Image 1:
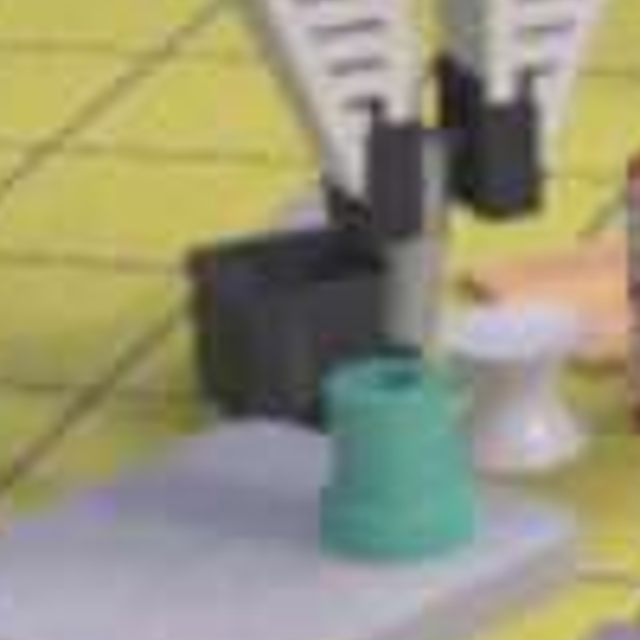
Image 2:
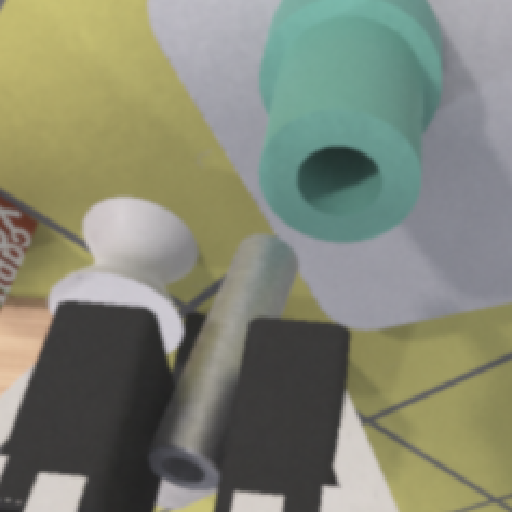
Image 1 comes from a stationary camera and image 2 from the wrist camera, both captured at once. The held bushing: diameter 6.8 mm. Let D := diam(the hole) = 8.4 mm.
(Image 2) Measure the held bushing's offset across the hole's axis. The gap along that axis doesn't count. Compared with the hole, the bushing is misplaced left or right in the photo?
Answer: Left
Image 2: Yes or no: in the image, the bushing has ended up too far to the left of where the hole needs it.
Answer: Yes
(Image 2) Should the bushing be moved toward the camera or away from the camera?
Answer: toward the camera
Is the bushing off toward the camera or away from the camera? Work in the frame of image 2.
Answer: away from the camera
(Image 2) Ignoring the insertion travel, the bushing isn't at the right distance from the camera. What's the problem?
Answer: It's too far from the camera.
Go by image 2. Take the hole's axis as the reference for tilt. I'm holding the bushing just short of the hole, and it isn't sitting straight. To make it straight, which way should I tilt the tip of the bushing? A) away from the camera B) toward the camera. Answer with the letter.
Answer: B
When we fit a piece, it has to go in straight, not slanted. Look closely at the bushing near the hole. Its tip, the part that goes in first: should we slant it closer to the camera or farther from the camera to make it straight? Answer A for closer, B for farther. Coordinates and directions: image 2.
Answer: A
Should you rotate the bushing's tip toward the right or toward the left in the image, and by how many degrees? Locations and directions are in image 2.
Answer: Toward the left, 8°
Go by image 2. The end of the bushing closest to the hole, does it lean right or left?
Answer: It leans right.
